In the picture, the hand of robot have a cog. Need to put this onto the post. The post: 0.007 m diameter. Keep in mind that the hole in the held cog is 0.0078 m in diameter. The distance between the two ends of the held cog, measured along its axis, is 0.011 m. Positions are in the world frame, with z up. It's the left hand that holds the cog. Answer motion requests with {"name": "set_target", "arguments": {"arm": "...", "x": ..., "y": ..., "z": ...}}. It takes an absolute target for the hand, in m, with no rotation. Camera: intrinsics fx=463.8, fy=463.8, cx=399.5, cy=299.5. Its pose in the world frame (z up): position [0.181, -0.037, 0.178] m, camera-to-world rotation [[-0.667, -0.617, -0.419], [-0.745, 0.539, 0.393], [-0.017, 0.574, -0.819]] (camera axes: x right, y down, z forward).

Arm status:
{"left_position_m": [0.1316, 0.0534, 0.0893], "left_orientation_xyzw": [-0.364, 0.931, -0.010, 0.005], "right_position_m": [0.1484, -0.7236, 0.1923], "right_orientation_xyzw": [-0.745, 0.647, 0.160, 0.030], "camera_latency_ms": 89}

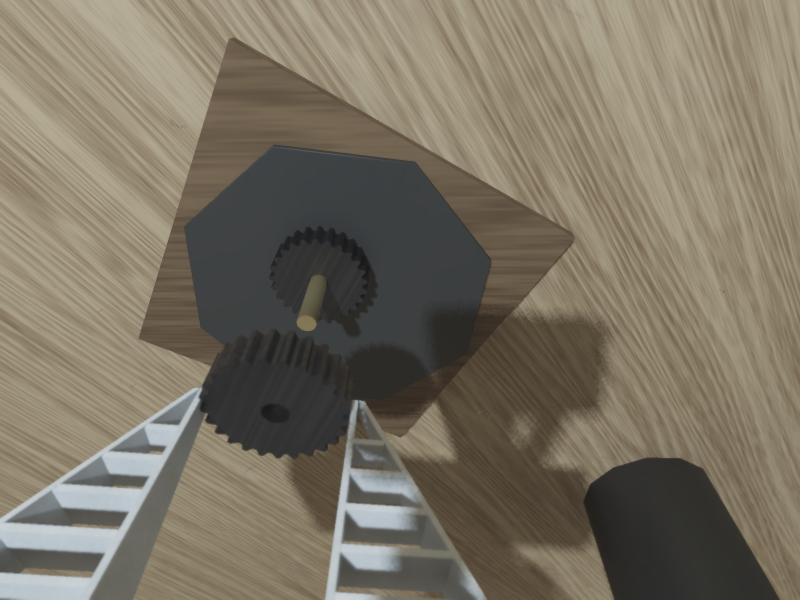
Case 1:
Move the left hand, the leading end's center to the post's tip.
{"name": "set_target", "arguments": {"arm": "left", "x": 0.1269, "y": 0.0595, "z": 0.0523}}
